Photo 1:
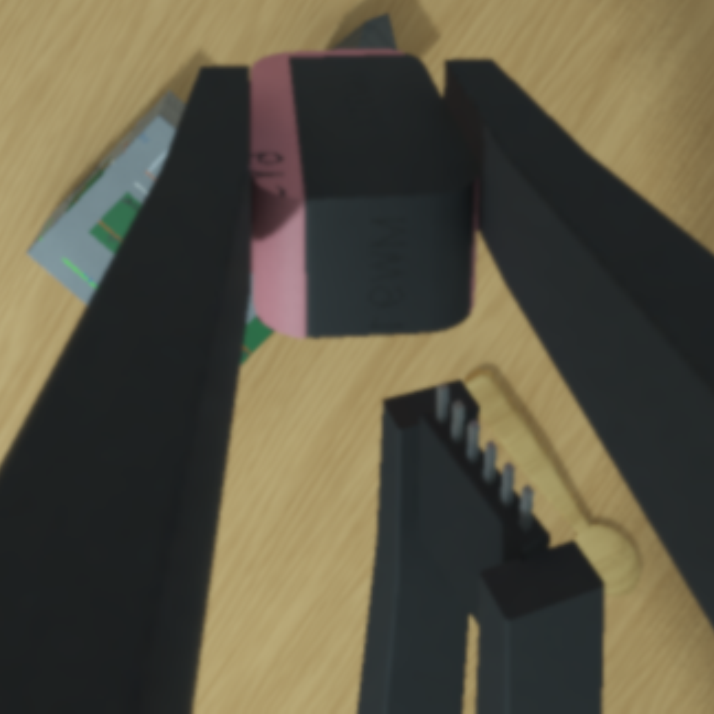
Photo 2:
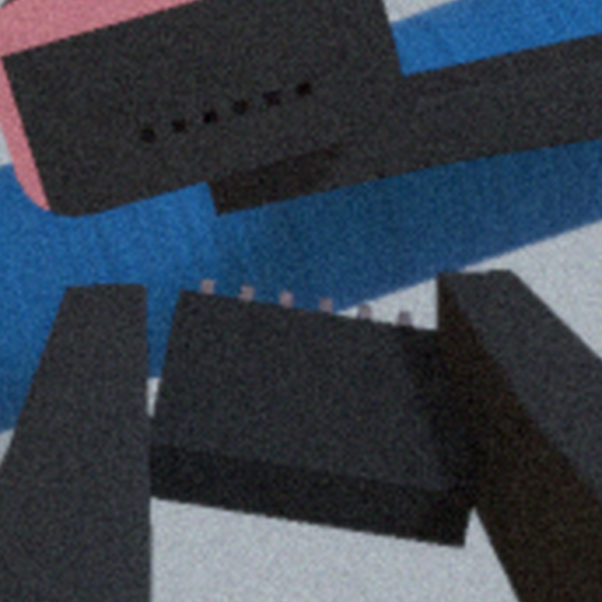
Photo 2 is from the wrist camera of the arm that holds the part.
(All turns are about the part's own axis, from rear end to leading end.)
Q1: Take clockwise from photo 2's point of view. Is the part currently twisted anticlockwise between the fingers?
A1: no

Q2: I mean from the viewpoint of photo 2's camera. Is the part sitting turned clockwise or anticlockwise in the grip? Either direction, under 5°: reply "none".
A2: clockwise
